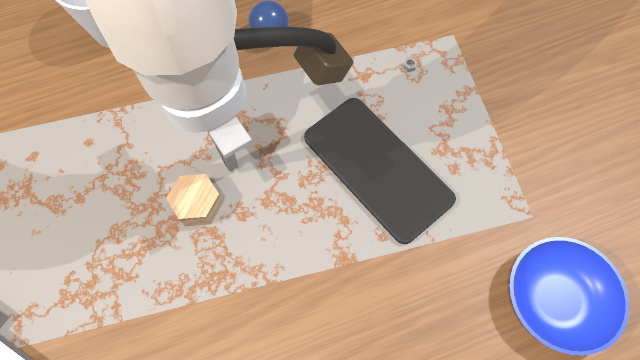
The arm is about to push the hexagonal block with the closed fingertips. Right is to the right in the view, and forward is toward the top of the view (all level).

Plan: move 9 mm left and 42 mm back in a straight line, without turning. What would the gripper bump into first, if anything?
The hexagonal block
